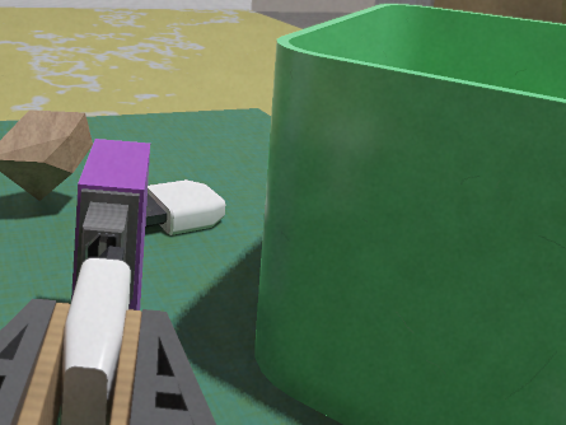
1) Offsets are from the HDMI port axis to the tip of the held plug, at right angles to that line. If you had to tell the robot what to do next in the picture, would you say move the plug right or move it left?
I'd say move it left.
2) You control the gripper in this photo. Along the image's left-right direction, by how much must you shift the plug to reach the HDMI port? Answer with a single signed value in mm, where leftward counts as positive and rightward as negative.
+2.0 mm
